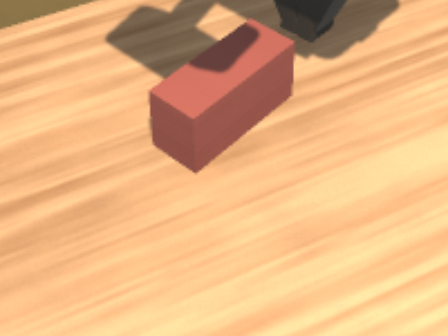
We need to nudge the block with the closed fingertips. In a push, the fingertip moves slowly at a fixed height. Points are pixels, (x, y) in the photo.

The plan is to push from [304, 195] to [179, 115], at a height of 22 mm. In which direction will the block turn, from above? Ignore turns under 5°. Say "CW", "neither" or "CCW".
CW
